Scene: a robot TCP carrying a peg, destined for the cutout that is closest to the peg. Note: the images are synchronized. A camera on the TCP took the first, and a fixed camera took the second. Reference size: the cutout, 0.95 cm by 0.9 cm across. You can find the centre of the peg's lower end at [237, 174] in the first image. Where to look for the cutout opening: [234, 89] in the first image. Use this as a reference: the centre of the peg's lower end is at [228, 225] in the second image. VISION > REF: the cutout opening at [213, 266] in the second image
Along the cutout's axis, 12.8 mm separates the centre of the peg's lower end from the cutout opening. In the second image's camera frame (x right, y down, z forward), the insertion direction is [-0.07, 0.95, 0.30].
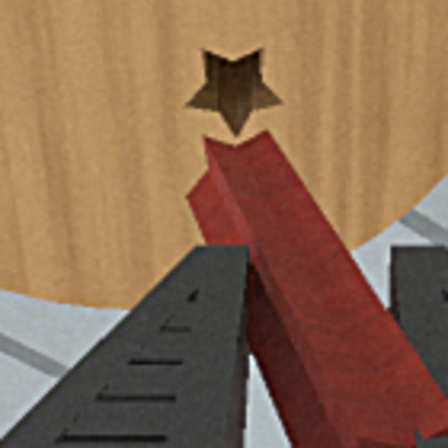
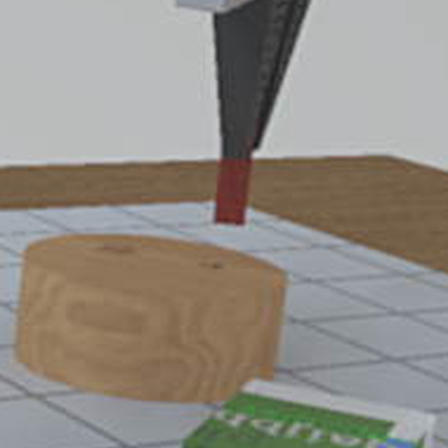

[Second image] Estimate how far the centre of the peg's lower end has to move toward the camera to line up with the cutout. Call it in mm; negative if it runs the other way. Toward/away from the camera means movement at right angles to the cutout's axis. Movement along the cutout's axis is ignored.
-0.8
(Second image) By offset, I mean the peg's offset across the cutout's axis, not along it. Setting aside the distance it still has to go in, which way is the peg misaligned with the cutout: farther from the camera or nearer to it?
Nearer
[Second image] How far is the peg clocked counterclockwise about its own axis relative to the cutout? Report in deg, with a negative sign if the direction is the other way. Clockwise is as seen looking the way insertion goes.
0
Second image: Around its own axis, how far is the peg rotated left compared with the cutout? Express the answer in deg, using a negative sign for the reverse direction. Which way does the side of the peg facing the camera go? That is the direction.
0
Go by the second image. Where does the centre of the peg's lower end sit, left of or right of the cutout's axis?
right
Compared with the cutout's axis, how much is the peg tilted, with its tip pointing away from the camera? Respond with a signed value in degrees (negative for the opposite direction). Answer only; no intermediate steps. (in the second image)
-11
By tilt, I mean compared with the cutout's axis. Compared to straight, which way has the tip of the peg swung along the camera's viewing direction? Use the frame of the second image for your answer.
Toward the camera
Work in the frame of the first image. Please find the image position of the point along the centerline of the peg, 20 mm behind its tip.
[289, 272]
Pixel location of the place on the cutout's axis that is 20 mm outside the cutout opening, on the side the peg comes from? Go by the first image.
[237, 179]
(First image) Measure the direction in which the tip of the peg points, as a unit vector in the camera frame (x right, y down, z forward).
[-0.25, -0.47, 0.85]
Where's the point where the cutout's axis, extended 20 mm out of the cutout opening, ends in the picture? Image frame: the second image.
[221, 198]
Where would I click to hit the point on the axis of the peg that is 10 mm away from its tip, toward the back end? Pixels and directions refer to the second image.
[232, 190]
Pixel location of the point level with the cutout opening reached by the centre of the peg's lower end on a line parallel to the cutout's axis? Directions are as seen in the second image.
[222, 267]
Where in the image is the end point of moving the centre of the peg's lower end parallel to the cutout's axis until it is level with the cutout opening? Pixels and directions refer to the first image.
[235, 118]
